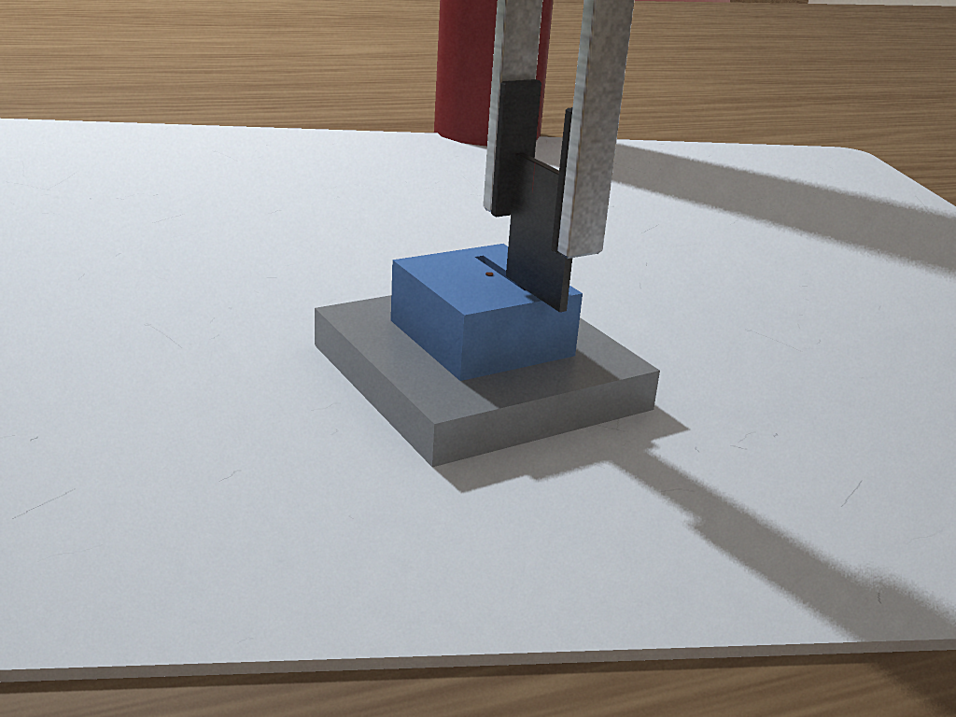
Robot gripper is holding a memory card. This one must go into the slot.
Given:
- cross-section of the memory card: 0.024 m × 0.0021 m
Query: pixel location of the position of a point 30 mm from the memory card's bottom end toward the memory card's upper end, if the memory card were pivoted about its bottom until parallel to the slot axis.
(546,174)

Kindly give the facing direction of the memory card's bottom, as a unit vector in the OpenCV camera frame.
[-0.06, 0.89, 0.45]

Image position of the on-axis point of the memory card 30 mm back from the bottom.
(546,174)

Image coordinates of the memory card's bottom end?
(535,293)

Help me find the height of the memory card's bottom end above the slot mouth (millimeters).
0.2 mm

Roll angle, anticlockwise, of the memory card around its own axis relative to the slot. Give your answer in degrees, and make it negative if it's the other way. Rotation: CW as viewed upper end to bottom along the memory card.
0

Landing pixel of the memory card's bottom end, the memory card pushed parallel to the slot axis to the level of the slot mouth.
(535,294)

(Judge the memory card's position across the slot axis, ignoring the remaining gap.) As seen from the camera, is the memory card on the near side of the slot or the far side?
near

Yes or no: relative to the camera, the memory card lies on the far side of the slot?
No

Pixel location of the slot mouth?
(503,272)

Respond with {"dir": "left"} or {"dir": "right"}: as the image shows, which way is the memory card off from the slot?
{"dir": "right"}

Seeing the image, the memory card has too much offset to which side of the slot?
The right
